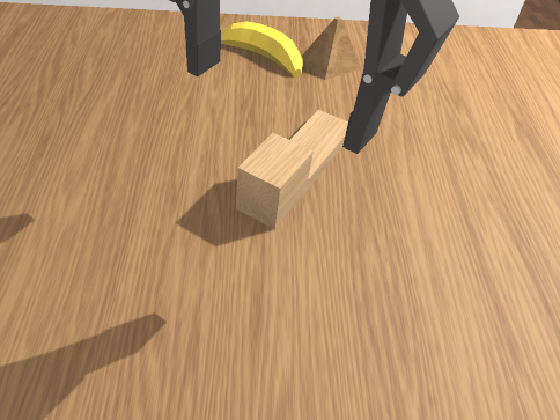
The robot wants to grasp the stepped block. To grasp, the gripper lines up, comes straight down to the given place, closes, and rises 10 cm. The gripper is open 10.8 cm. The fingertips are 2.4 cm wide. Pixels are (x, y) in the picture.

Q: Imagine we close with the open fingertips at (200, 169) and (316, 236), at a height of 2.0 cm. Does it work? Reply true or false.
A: true
